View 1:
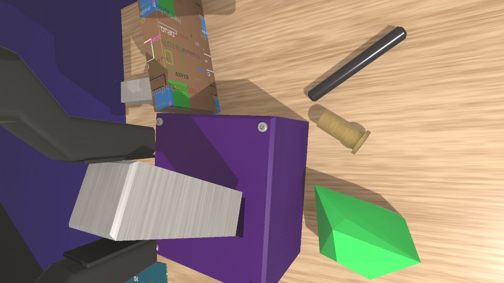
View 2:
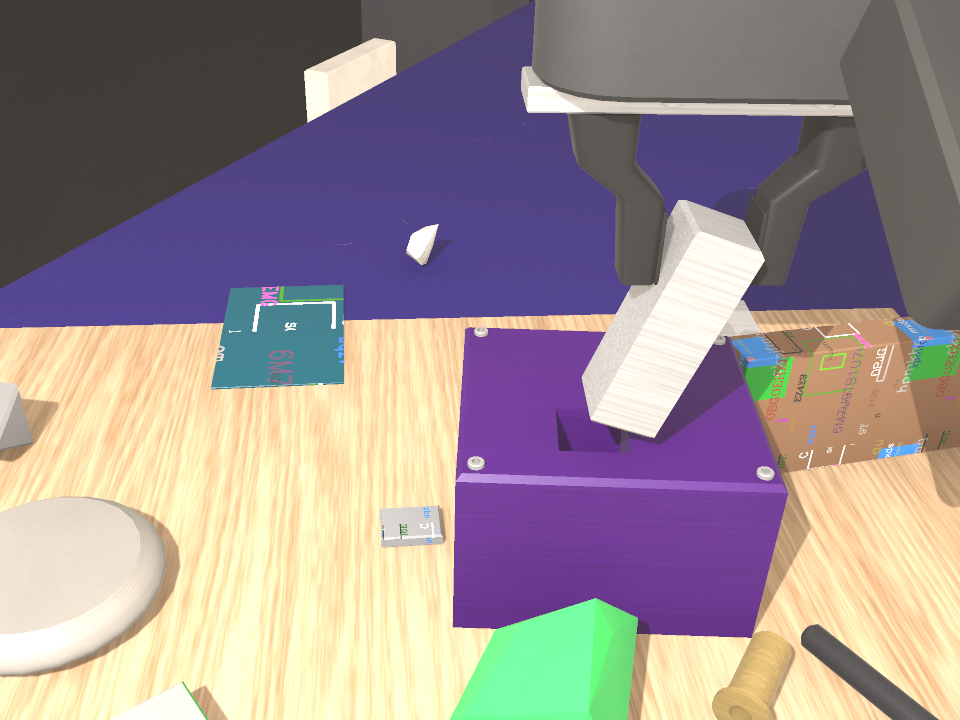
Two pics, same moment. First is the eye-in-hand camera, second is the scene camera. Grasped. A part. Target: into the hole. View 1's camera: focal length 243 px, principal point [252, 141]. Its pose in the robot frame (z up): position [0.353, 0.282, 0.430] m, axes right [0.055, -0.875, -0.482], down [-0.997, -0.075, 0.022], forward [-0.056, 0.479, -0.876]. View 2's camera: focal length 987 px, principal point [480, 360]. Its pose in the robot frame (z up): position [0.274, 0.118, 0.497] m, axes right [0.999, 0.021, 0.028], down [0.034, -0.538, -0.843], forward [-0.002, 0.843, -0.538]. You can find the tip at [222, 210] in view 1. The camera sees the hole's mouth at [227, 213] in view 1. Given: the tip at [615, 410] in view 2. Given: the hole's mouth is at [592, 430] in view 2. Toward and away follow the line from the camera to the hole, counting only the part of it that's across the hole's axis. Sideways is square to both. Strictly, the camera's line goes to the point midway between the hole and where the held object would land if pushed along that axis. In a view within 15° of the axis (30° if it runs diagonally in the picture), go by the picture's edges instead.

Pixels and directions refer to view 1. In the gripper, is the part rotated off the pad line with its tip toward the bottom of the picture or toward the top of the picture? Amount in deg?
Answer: 20 degrees down

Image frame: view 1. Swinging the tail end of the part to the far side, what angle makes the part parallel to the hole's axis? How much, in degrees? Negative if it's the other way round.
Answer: 12

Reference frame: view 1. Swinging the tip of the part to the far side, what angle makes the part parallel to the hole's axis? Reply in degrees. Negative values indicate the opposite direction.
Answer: -12

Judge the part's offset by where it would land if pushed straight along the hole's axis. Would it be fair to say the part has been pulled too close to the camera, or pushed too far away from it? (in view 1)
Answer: pulled

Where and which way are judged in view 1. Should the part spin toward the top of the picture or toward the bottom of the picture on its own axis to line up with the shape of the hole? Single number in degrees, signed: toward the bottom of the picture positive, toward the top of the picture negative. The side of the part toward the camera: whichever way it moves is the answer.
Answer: 4

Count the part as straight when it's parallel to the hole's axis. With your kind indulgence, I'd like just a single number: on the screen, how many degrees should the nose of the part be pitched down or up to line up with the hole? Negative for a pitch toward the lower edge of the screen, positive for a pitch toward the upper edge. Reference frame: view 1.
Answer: +16°

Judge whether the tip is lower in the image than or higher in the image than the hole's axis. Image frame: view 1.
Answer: Higher

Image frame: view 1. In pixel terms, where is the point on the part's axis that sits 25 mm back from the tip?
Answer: [189, 206]

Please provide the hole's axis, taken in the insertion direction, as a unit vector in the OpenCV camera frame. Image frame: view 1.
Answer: [0.48, -0.02, 0.88]

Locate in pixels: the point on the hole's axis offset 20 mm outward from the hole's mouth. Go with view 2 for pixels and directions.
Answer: [598, 373]

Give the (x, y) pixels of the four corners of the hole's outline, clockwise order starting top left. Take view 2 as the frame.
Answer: [555, 408], [624, 410], [631, 453], [558, 450]

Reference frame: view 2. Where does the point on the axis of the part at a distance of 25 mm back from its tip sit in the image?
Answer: [655, 341]

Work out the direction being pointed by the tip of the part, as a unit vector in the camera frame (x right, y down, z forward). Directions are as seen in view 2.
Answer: [-0.36, 0.77, 0.52]

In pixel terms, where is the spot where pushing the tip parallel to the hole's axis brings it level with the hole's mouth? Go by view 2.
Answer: [611, 439]

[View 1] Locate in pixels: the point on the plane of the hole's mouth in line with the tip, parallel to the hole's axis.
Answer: [234, 205]
